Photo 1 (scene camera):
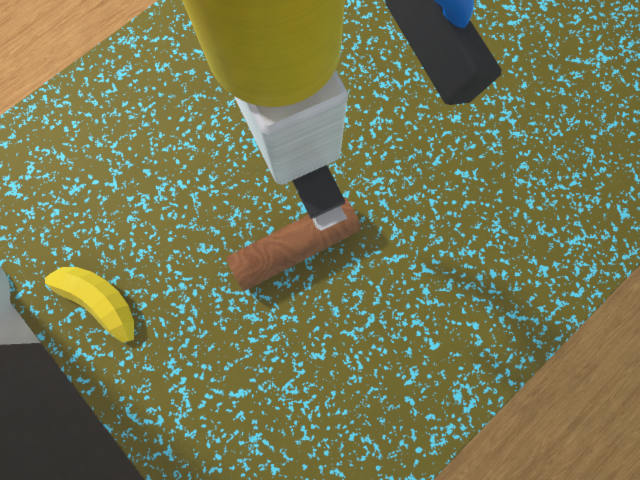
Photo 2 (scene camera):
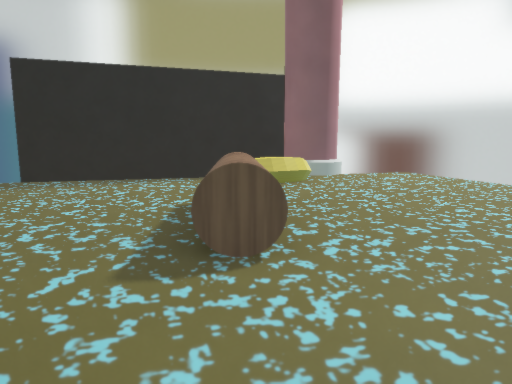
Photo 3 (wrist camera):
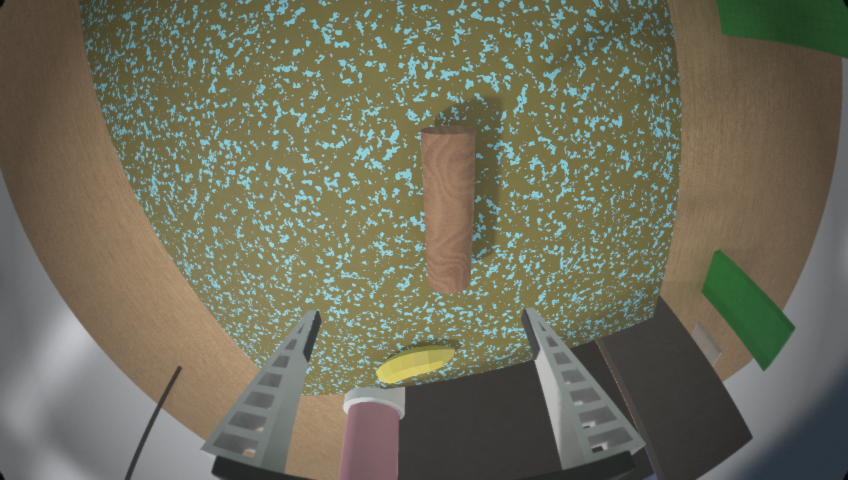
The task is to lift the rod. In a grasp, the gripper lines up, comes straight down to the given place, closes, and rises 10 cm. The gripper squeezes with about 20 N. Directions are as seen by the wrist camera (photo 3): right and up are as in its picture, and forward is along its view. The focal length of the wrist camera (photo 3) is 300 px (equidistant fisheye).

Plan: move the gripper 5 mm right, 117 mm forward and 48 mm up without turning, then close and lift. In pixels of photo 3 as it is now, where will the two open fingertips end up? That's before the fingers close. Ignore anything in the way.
(377, 214) and (479, 214)

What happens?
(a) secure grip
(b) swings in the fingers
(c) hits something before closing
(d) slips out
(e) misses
a
